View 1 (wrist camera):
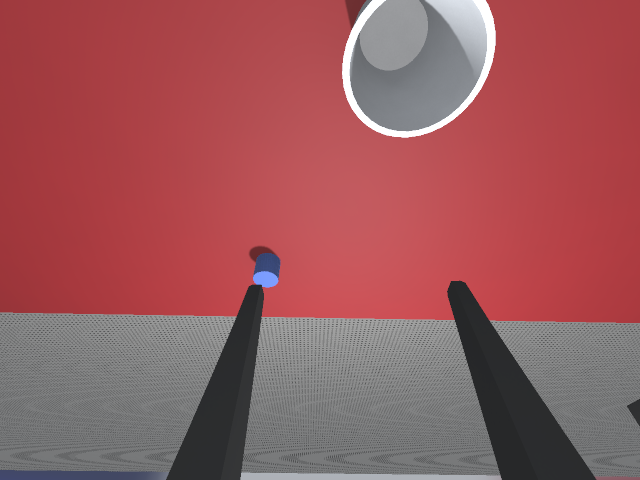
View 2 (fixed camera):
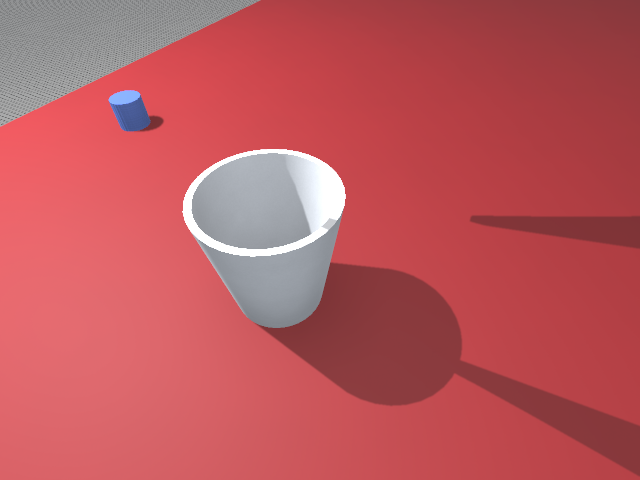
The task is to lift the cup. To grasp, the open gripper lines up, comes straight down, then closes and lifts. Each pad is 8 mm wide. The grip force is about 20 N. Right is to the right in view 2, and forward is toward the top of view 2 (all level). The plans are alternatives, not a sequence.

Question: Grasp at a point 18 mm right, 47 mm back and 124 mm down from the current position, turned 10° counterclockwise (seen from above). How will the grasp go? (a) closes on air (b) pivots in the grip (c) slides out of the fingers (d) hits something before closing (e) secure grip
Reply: e

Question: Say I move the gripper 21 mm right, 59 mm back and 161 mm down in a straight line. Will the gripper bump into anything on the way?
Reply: Yes.
